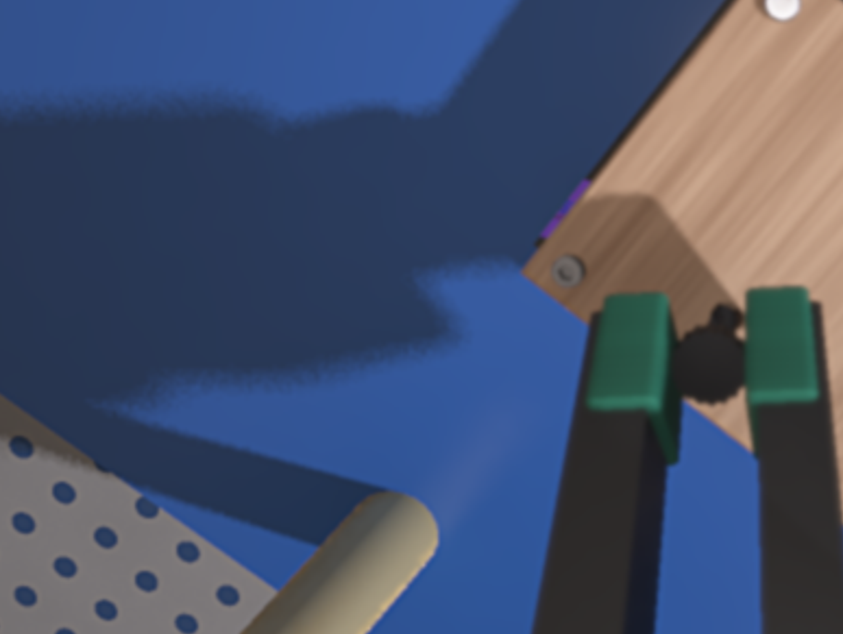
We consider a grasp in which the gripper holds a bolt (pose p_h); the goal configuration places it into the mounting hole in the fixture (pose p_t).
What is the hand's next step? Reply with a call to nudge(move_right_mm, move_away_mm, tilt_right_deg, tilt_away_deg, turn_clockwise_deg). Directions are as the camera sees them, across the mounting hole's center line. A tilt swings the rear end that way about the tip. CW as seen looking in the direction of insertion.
nudge(0.4, -0.1, 0, 0, 0)
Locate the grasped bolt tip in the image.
(723, 317)
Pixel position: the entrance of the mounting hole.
(726, 317)
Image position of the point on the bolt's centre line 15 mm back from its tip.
(711, 359)
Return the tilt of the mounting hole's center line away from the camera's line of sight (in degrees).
21 deg
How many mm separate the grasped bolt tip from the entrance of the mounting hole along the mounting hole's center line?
0 mm
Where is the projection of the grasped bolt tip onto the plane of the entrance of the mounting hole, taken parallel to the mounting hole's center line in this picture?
(723, 317)
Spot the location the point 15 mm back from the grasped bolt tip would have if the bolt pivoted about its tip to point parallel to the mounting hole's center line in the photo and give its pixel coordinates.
(712, 359)
